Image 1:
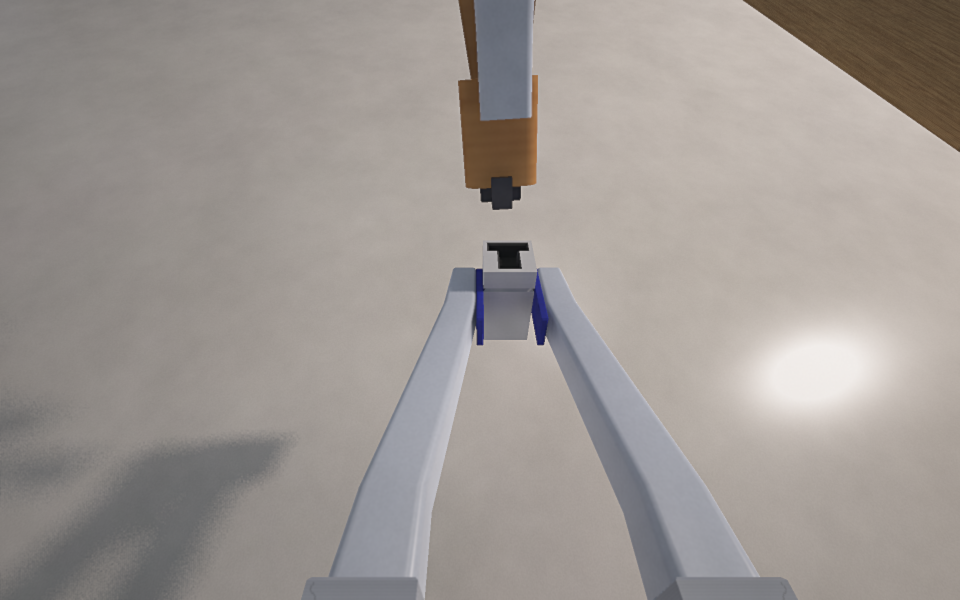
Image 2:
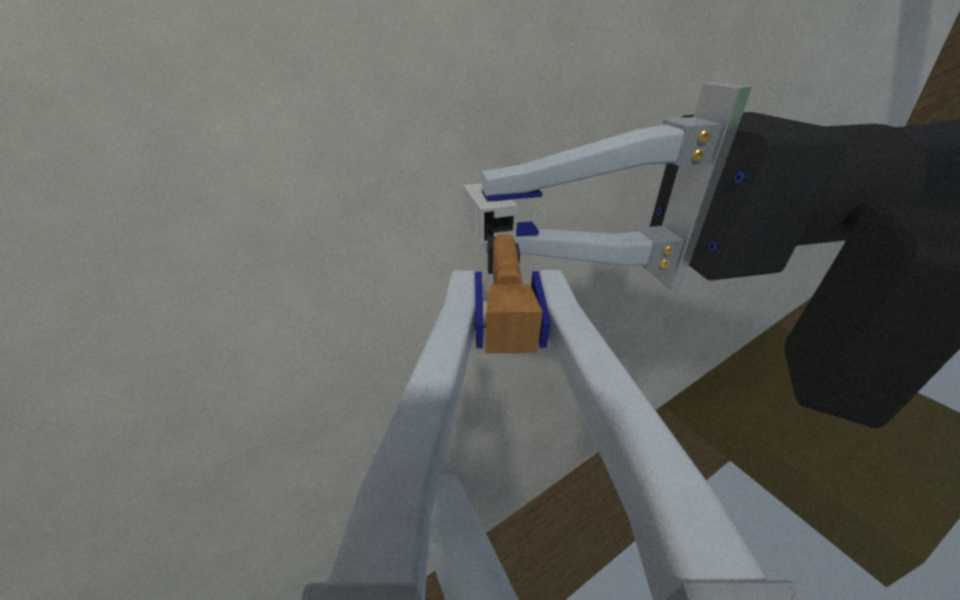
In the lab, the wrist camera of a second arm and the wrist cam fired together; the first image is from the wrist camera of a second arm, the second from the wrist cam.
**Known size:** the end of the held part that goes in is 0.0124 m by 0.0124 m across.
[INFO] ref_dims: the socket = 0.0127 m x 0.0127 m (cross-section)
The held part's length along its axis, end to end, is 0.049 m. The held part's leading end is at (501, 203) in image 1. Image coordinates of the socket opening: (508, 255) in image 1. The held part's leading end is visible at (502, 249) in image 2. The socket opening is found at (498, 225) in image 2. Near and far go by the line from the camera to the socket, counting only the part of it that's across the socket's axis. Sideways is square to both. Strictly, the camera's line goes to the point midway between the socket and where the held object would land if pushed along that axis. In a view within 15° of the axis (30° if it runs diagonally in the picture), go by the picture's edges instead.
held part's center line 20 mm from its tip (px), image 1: (499, 133)
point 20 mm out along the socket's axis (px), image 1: (512, 200)
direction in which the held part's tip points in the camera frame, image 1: [0.06, 0.88, 0.47]
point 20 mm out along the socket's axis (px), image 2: (514, 244)
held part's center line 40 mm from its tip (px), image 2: (510, 313)
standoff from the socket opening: 17 mm
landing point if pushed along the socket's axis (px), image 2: (490, 232)
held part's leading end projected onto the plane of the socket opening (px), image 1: (498, 248)

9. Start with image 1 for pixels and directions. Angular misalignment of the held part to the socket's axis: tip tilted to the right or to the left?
right

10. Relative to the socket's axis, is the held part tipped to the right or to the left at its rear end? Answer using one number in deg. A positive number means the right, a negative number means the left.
-5

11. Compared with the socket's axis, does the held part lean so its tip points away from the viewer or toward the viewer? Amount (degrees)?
toward, 14 degrees

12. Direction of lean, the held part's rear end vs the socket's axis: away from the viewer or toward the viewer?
away
